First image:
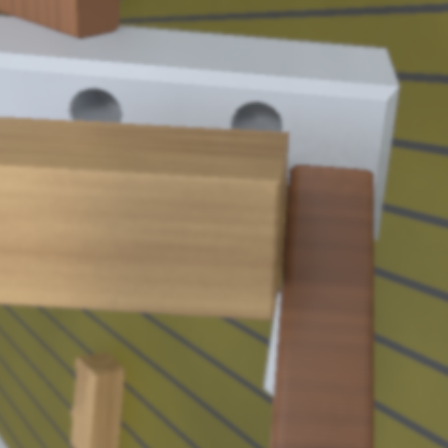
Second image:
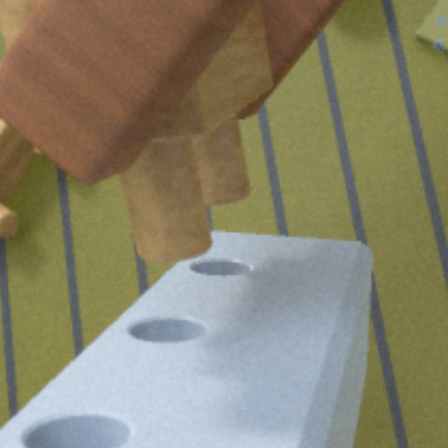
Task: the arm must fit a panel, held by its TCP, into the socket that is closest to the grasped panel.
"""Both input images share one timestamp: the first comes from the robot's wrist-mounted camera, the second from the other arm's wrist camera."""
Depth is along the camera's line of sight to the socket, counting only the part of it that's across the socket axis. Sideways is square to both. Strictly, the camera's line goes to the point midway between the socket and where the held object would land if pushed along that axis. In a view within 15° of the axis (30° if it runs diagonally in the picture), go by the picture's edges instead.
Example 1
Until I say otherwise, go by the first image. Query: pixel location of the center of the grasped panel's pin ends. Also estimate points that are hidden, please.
(141, 153)

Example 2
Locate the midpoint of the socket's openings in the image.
(176, 120)

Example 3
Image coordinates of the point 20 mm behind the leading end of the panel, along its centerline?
(106, 189)

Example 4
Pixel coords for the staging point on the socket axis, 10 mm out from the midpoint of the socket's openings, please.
(166, 142)

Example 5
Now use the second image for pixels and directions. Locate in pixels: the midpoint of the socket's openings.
(197, 294)

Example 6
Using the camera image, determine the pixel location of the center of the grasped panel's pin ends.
(203, 223)

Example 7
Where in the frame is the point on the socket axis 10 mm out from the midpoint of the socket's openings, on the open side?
(195, 224)

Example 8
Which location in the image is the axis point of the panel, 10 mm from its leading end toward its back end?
(187, 146)

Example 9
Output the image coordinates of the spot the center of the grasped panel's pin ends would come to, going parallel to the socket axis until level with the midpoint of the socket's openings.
(205, 303)

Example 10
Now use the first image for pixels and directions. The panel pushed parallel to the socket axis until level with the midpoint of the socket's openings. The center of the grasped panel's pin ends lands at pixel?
(154, 128)

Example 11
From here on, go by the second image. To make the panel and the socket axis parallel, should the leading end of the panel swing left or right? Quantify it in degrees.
9.6° left

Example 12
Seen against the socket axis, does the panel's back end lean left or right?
Left

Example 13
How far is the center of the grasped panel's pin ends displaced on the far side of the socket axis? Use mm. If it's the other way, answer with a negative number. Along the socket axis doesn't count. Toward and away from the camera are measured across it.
-4.3

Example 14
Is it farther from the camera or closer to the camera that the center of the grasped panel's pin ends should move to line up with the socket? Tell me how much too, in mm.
4.3 mm farther

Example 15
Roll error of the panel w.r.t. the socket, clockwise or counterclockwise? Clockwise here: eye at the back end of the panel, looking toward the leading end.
Counterclockwise

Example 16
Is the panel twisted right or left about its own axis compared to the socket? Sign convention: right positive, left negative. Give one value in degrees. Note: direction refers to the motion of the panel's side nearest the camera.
2.3

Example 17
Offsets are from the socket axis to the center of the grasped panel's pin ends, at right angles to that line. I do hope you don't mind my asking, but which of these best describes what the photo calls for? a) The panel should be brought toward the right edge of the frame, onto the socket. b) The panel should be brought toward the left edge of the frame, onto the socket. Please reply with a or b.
b

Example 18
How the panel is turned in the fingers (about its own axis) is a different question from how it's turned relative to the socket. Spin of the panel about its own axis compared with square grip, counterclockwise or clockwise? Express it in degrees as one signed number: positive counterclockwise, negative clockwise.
2.0

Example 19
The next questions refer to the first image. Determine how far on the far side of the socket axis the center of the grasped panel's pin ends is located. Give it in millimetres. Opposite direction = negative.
3.4

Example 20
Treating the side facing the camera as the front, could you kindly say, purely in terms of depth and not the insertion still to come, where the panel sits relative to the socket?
Behind it
